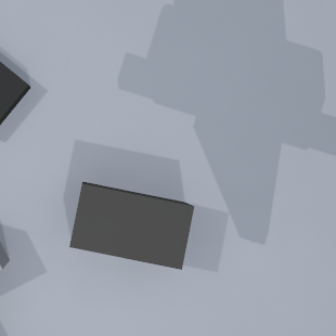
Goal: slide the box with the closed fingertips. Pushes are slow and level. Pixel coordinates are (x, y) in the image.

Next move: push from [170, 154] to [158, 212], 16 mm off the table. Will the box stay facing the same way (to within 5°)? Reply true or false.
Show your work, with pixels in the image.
In the image, it goes mostly down.
The center of mass is at [129, 223].
The push's line passes right of the center of mass.
Pushing down, right of the center of mass, turns it clockwise.
Answer: false
